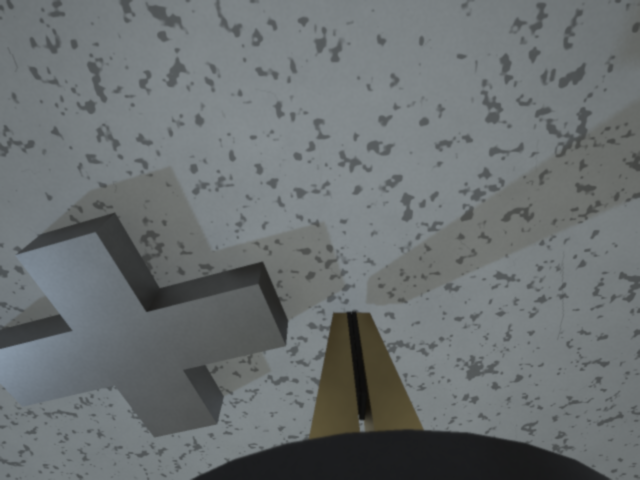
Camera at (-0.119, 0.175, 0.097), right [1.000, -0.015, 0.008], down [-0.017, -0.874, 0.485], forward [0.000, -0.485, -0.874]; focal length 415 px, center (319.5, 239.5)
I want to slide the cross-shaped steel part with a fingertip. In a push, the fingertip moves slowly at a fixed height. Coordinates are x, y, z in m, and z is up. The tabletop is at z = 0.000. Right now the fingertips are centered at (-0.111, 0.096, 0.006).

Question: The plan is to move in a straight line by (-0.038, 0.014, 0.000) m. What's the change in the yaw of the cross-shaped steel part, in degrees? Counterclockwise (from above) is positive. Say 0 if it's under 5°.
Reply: 15
